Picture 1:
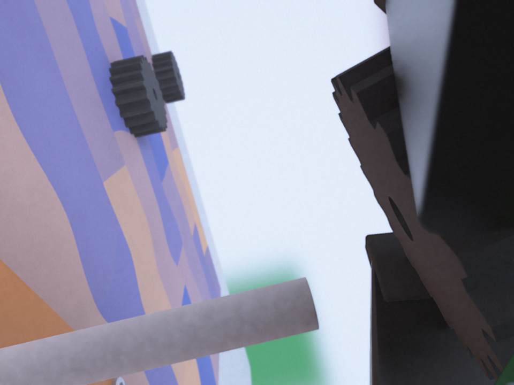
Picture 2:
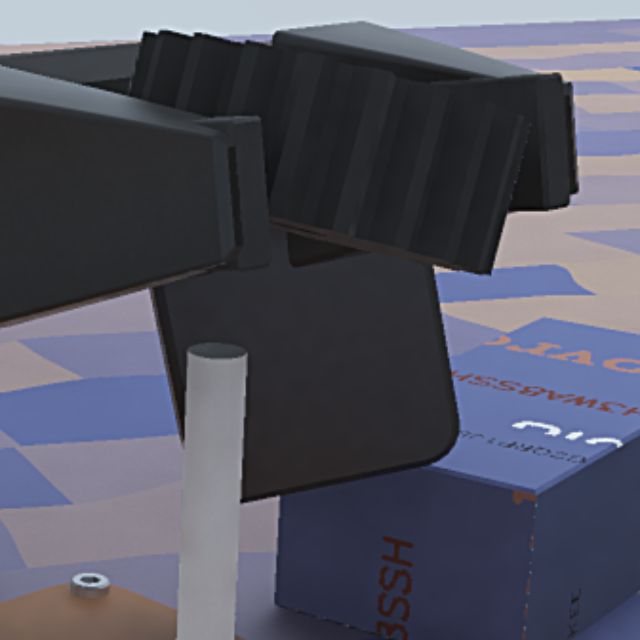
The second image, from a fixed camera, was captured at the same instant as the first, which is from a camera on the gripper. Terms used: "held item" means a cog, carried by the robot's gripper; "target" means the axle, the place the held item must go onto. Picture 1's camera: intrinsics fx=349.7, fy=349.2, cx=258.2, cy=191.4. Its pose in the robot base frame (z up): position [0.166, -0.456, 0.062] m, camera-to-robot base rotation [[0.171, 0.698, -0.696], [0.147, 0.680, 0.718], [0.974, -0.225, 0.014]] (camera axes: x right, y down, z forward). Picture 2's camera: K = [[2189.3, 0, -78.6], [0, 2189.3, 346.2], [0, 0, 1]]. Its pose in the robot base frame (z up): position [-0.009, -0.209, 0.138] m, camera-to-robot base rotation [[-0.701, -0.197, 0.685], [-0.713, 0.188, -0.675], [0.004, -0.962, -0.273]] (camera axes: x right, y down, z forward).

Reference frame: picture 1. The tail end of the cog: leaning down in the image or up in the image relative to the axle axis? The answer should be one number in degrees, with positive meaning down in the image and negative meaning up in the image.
-10

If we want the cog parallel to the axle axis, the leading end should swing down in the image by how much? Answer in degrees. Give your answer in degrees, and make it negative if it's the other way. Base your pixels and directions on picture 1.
-10

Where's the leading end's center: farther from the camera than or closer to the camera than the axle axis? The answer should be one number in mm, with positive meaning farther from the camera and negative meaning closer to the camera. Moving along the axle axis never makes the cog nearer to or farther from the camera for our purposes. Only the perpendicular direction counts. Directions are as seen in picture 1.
1

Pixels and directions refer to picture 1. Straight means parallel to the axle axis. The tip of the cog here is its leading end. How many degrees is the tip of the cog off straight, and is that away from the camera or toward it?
15°, away from the camera

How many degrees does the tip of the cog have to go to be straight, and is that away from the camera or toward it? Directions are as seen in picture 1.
15°, toward the camera

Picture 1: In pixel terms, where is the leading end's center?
[400, 218]

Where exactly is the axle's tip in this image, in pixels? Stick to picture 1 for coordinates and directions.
[311, 302]

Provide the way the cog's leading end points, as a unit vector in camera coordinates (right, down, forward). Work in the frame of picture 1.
[-0.88, 0.44, 0.20]

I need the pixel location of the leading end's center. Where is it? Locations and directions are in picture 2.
[294, 228]

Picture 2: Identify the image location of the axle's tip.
[217, 351]

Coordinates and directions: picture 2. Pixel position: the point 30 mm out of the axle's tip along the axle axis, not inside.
[228, 101]

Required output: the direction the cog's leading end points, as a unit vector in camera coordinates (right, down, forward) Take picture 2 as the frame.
[-0.24, 0.97, 0.06]

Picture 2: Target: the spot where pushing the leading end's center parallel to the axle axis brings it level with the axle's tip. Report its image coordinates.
[288, 358]

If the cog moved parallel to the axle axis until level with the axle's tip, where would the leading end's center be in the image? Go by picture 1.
[295, 242]

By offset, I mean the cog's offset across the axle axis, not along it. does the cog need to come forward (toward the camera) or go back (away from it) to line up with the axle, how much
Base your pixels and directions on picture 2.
back, 2 mm
